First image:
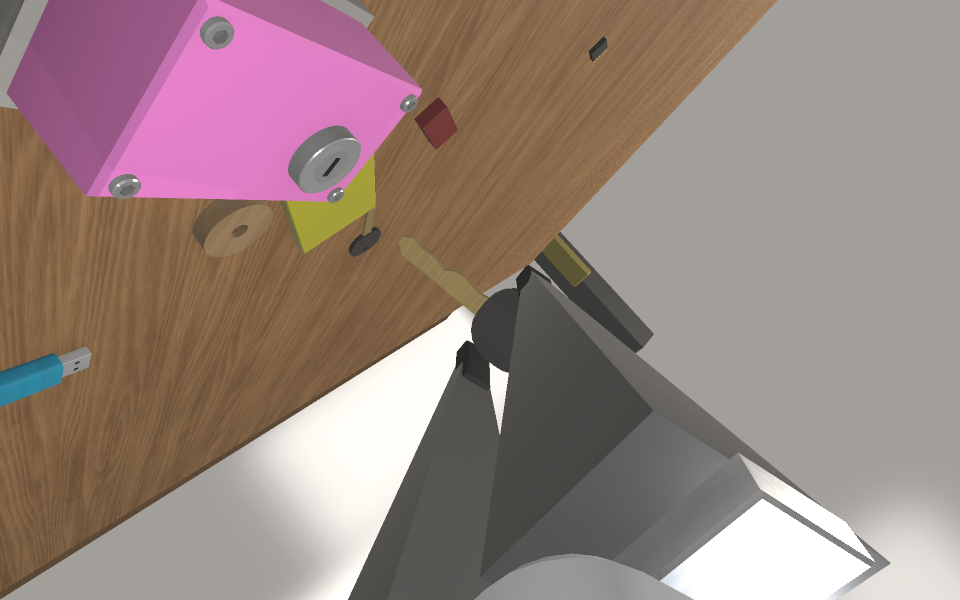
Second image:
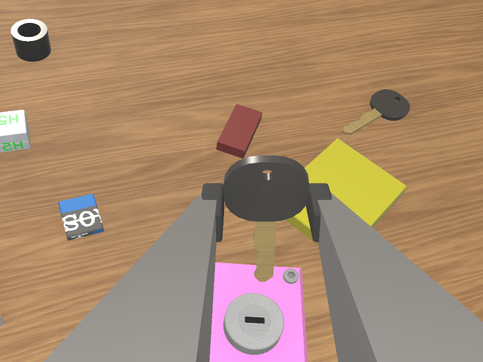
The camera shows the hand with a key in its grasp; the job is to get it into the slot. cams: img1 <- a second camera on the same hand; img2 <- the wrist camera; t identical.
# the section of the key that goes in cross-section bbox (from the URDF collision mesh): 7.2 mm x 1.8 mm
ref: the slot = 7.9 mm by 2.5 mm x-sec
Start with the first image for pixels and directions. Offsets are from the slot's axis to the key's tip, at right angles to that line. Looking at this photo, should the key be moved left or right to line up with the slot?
It should be moved left.

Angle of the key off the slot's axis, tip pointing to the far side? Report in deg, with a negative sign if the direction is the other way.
-4

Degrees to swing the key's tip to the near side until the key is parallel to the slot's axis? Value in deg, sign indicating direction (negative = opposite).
-4

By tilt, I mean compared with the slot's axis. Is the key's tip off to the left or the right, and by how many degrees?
The left, 10°

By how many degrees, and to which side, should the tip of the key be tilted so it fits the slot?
10° to the right
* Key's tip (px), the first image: (401, 238)
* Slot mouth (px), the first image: (331, 167)
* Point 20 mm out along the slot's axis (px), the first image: (371, 213)
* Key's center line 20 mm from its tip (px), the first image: (451, 280)
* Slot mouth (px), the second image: (254, 320)
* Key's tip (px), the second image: (262, 279)
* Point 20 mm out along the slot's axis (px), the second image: (262, 297)
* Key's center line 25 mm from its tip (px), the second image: (264, 233)
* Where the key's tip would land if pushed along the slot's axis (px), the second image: (250, 317)
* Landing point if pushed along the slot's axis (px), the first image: (336, 163)
